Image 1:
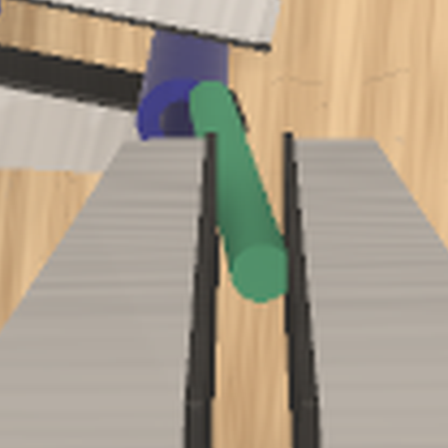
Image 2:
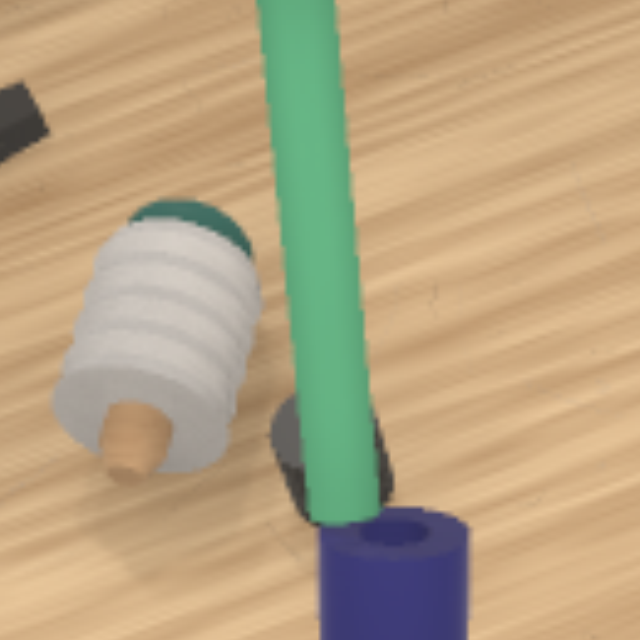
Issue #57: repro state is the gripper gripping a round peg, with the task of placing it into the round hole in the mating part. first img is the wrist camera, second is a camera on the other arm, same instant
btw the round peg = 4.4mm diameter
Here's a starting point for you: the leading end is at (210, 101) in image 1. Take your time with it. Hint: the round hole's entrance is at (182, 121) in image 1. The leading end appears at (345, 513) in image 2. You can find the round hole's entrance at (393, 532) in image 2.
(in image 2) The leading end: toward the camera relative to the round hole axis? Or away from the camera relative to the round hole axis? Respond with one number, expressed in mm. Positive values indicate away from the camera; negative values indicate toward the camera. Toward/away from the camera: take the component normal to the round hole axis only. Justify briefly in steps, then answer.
Image 2: leading end at (345, 513), round hole at (393, 532)
Image 1: leading end at (210, 101), round hole at (182, 121)
Let g be the gap along the axis, d the offset away from image 2's camera, and s the offset to the right in image 2
s ≈ -2.9 mm
In image 2 it looks 1.1 mm out along the axis: 0.94 g + 0.35 d + 0.01 s = 1.1
In image 1 it looks 2.6 mm across the axis (right is positive): 0.99 d - 0.12 s = 2.6
Solving: g = 0.4 mm, d = 2.3 mm
So: 2.3
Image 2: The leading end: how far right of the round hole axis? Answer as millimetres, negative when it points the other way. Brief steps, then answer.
Leading end at (345, 513), round hole at (393, 532)
Gap along the axis ≈ 0.4 mm
Pushed straight in, it lands at (345, 519)
Its miss has a component of 48.6 px left
Scale that way ≈ 16.58 px/mm
Offset = 48.6 / 16.58 = 2.9 mm
So: -2.9
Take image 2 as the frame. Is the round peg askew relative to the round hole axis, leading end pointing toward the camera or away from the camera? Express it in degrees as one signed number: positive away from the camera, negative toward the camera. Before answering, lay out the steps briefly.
If it were straight, the round peg would be seen about 70° from end-on
It's seen about 75° from end-on
Its tail end leans 75 - 70 = 5° away from the camera, so its leading end points toward the camera
So: -5
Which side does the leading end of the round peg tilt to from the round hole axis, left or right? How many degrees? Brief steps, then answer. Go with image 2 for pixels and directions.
Leading end at (345, 513)
20 mm back along its center line: (312, 175)
If it were straight, that would be at (341, 177)
The difference has a component of 28.9 px left
At about 17.68 px/mm, that's 28.9 / 17.68 = 1.6 mm
Its tail end leans asin(1.6 / 20) = 5° that way, so its leading end points right
So: right, 5°
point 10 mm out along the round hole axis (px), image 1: (178, 156)
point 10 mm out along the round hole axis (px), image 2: (393, 368)
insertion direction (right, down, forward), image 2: [0.00, 0.91, 0.41]
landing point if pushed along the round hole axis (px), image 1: (210, 100)
